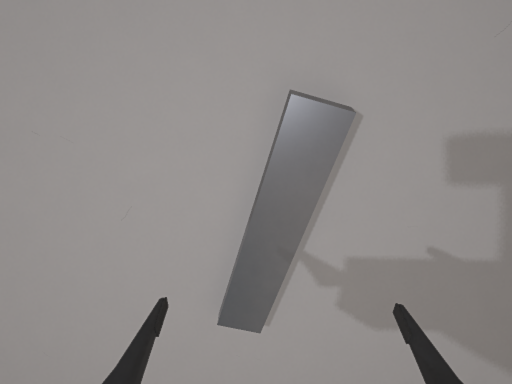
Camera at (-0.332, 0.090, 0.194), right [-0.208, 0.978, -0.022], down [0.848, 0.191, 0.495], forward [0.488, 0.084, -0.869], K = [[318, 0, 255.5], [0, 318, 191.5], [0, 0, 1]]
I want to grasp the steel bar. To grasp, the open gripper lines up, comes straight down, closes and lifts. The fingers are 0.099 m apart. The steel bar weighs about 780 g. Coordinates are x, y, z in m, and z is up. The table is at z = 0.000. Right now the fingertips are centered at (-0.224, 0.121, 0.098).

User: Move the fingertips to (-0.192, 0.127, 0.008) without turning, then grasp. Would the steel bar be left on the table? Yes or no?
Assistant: No

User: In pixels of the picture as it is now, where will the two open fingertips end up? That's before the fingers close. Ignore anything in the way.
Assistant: (205, 235) and (339, 239)
